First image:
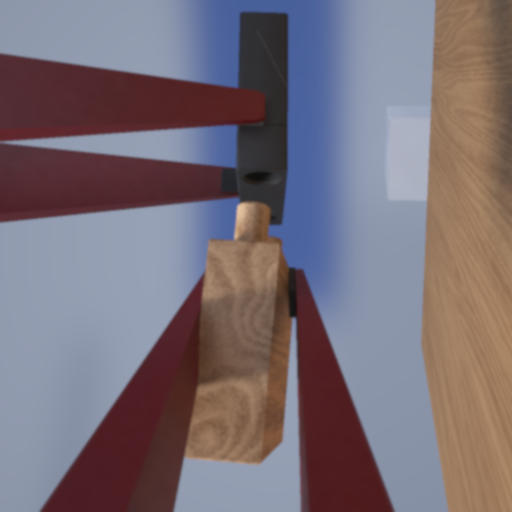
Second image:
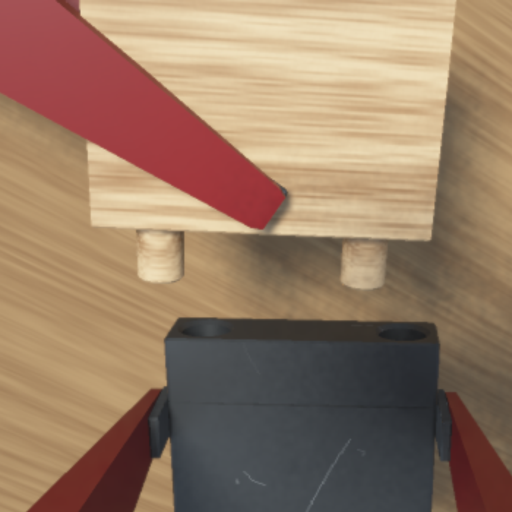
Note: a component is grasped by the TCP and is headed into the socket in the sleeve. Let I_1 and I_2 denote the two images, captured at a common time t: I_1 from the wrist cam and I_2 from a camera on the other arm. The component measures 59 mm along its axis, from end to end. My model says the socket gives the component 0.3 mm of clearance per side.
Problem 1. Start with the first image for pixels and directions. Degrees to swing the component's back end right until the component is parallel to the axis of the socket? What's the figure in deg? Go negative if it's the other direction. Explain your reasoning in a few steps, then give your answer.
Leading end at (262, 223)
50 mm back along its center line: (244, 412)
If it were straight, that would be at (259, 413)
The difference has a component of 15.1 px left
At about 3.94 px/mm, that's 15.1 / 3.94 = 3.8 mm
Its back end leans asin(3.8 / 50) = 4° that way, so its leading end points right
Answer: +4
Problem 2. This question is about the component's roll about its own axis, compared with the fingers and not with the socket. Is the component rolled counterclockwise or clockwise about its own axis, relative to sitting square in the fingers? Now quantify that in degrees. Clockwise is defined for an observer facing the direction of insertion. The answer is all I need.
Counterclockwise, 5°
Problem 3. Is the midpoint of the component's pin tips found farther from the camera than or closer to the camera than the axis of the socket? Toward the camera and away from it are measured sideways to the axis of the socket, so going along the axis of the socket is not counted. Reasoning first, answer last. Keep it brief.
The first image: leading end at (262, 223), socket at (262, 200)
The second image: leading end at (262, 280), socket at (304, 329)
Let g be the gap along the axis, d the offset away from the first image's camera, and s the offset to the right in the first image
s ≈ 0.2 mm
In the first image it looks 6.2 mm out along the axis: 0.95 g + 0.32 d = 6.2
In the second image it looks -7.4 mm across the axis (right is positive): 1.0 d + 0.07 s = -7.4
Solving: g = 9.0 mm, d = -7.4 mm
Answer: Closer
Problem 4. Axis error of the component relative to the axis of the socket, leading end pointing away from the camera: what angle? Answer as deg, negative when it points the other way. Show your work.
If it were straight, the component would be seen about 73° from end-on
It's seen about 76° from end-on
Its back end leans 76 - 73 = 3° farther from the camera, so its leading end points closer to the camera
Answer: -3
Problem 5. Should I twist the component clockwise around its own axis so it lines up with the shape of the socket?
Yes
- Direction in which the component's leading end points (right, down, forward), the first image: [0.08, -0.98, 0.20]
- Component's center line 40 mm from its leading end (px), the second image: (269, 47)
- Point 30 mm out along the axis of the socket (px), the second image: (303, 163)
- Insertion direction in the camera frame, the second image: [-0.02, 0.94, 0.34]
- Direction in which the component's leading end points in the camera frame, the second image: [-0.07, 0.91, 0.42]
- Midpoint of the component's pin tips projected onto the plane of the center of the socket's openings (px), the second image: (263, 328)
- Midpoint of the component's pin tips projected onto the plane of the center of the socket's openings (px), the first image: (262, 192)
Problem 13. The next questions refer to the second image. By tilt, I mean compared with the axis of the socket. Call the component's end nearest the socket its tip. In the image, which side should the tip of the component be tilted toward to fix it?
Right
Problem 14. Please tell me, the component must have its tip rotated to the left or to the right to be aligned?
To the right.
